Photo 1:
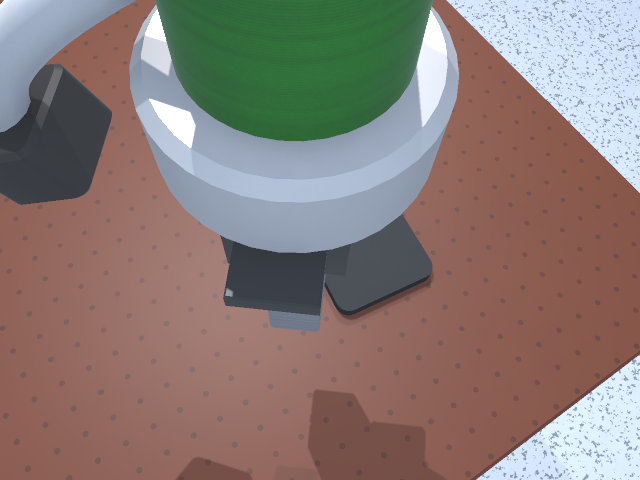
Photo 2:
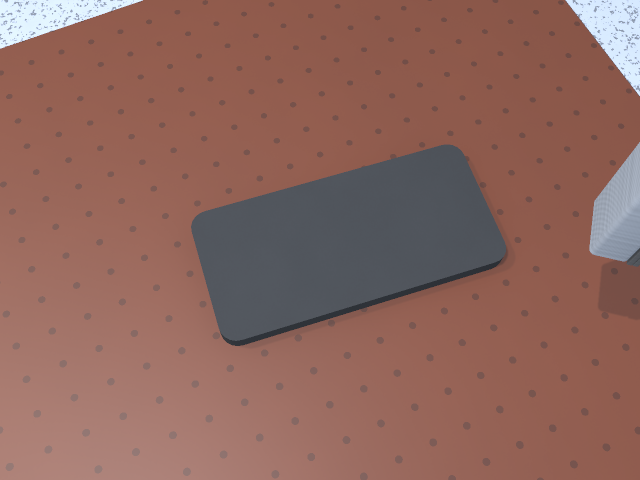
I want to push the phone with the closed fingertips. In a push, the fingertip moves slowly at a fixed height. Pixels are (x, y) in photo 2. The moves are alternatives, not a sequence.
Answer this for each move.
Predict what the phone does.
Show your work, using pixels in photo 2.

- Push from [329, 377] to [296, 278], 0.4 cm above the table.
Center of mass: [347, 240]
Looking along the push, its line passes 2.9 cm left of the center of mass.
Pushing on the left turns it clockwise.
Answer: It slides, and turns clockwise by about 25° (seen from above).

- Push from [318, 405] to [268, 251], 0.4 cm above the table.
Center of mass: [347, 240]
Looking along the push, its line passes 3.7 cm left of the center of mass.
Pushing on the left turns it clockwise.
Answer: It slides, and turns clockwise by about 35° (seen from above).

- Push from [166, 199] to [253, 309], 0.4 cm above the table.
Center of mass: [347, 240]
Looking along the push, its line passes 5.5 cm right of the center of mass.
Pushing on the right turns it counterclockwise.
Answer: It slides, and turns counterclockwise by about 35° (seen from above).

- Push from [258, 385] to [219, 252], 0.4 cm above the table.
Center of mass: [347, 240]
Looking along the push, its line passes 5.9 cm left of the center of mass.
Pushing on the left turns it clockwise.
Answer: It slides, and turns clockwise by about 35° (seen from above).

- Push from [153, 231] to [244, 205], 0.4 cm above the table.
Center of mass: [347, 240]
Looking along the push, its line passes 3.2 cm left of the center of mass.
Pushing on the left turns it clockwise.
Answer: It slides, and turns clockwise by about 10° (seen from above).
